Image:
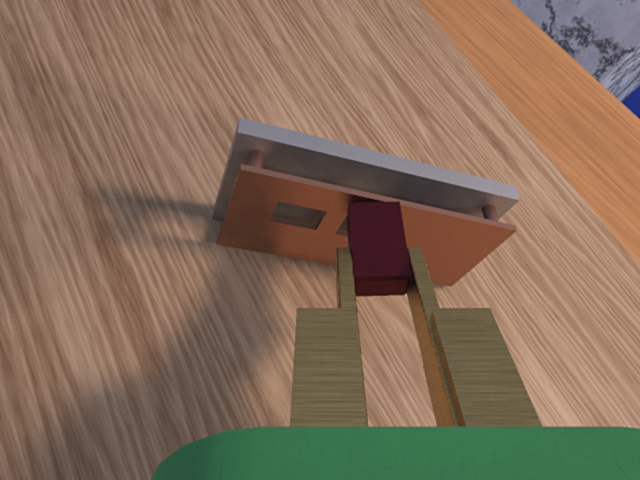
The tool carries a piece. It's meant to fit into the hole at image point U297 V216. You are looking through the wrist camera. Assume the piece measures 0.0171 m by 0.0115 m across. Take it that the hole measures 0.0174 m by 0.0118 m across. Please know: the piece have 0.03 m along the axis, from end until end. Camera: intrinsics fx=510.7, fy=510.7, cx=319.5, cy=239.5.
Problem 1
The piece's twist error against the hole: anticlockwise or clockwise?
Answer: The twist error is anticlockwise.
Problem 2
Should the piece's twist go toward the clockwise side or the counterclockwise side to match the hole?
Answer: clockwise
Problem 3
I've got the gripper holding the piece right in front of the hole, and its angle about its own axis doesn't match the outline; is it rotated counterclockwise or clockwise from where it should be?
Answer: It's rotated 19° counterclockwise from where it should be.
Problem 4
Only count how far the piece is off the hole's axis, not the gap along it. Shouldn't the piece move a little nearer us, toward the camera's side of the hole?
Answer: No
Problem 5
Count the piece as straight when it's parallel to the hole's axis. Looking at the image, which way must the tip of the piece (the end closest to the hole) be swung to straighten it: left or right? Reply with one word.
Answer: right
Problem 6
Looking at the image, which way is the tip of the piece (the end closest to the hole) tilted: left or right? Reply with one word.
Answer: left
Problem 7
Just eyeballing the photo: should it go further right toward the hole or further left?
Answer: It should go further left.
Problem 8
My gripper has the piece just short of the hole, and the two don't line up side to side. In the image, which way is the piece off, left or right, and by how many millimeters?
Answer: Right, 25.5 mm
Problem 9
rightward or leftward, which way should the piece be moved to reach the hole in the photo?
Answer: leftward
